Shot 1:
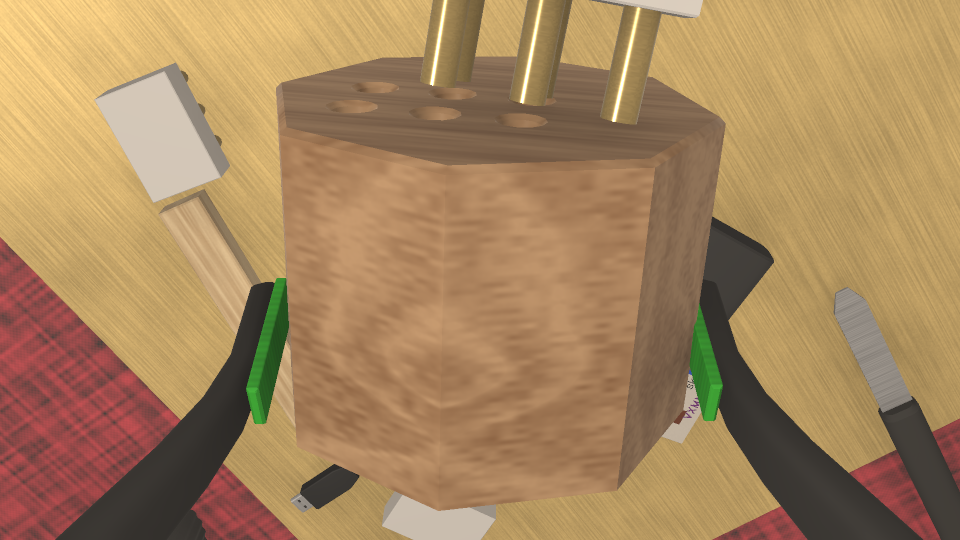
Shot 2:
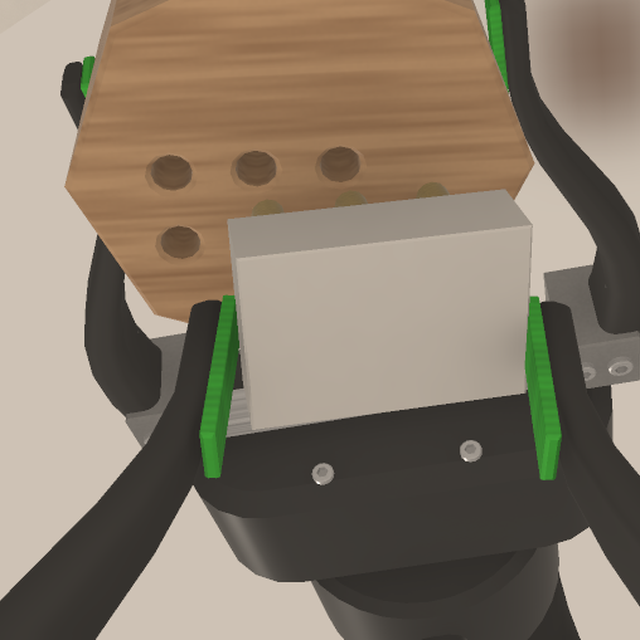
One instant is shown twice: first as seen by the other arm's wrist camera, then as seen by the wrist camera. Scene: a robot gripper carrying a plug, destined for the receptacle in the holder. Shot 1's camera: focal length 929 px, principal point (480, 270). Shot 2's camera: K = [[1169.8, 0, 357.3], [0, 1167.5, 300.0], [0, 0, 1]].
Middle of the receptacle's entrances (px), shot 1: (444, 102)
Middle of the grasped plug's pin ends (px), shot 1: (531, 98)
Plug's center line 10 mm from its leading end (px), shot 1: (546, 23)
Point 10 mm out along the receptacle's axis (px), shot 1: (445, 32)
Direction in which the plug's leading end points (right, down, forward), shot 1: [-0.18, 0.94, 0.28]
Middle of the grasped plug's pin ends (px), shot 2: (352, 243)
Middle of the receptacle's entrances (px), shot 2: (259, 206)
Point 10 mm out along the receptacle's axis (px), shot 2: (259, 246)
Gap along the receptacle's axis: 2.9 mm
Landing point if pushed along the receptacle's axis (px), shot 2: (350, 232)
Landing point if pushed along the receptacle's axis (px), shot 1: (530, 119)
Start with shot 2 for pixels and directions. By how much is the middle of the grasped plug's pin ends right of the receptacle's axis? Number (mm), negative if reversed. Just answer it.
+13.2
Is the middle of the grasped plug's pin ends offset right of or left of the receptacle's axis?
Right
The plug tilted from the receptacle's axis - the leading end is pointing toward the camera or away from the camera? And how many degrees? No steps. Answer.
Away, 9°
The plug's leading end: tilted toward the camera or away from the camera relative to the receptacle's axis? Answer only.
Away
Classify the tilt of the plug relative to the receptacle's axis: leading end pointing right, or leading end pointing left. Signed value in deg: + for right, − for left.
-7
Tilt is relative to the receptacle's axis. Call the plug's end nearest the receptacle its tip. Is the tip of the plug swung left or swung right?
It's swung left.
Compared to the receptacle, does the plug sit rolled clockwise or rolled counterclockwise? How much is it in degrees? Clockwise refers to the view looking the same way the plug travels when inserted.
0°
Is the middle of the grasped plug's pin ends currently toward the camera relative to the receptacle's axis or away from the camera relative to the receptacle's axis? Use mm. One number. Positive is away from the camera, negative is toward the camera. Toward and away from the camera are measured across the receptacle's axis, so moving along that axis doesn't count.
+5.4
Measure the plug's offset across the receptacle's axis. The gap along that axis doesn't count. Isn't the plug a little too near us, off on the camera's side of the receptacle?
No
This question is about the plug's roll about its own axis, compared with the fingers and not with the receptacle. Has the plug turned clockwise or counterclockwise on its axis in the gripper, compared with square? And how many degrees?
Counterclockwise, 2°
